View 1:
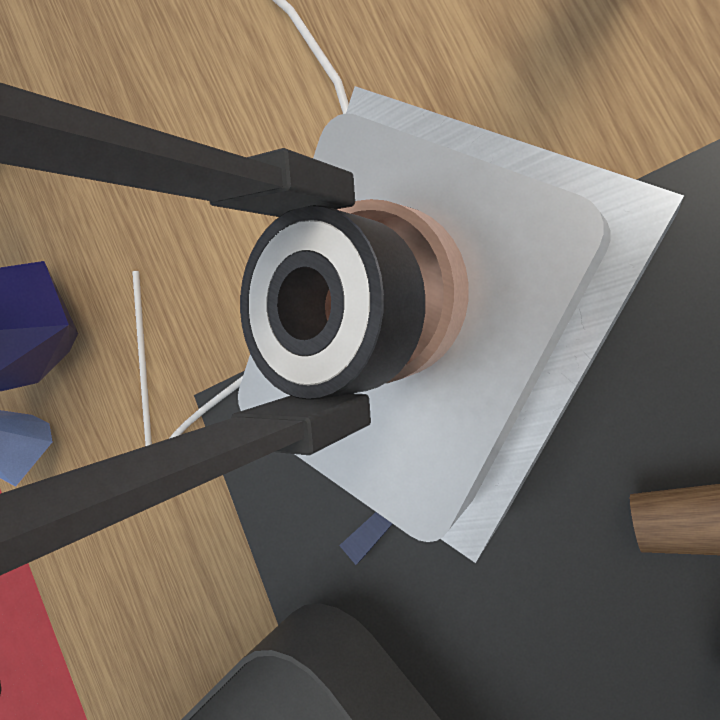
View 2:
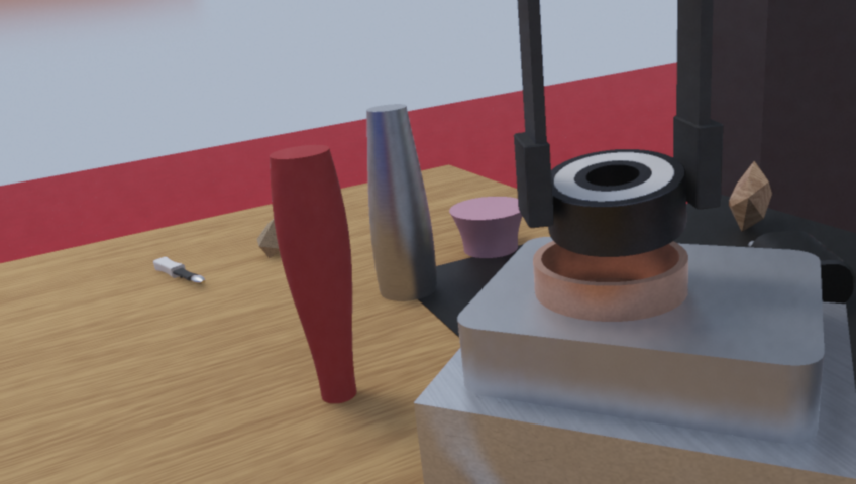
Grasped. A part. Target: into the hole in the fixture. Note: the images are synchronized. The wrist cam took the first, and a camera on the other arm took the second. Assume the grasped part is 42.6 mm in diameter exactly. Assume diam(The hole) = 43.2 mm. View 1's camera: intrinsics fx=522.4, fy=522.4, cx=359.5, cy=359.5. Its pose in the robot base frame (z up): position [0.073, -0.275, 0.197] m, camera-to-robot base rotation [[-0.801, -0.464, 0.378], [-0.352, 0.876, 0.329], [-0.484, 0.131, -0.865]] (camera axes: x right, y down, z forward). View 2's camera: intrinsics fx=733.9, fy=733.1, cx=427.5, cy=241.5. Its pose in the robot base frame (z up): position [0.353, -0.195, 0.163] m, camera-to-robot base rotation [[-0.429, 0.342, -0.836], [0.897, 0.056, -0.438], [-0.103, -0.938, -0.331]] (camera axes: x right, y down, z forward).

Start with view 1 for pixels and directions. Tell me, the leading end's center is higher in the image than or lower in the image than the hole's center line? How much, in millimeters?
lower, 2.8 mm
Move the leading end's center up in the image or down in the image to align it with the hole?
up
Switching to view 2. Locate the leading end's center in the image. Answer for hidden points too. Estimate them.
[615, 223]
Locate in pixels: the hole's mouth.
[608, 255]
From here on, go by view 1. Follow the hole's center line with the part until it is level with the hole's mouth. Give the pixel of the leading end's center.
[369, 304]
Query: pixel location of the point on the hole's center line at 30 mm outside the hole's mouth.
[299, 297]
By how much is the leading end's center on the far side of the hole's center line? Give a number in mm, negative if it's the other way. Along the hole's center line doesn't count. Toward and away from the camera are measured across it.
-0.9
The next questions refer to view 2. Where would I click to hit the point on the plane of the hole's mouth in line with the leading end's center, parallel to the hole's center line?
[616, 254]
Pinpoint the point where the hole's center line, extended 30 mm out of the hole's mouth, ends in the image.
[606, 165]
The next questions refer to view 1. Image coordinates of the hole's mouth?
[365, 294]
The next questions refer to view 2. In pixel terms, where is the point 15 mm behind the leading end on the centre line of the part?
[612, 180]
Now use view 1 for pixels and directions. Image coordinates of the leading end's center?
[350, 306]
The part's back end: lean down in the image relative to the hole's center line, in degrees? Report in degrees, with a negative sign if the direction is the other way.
-5
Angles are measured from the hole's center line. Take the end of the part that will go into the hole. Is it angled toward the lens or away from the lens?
Toward the lens
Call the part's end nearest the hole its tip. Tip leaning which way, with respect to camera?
Toward the camera.
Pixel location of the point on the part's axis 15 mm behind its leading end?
[308, 303]
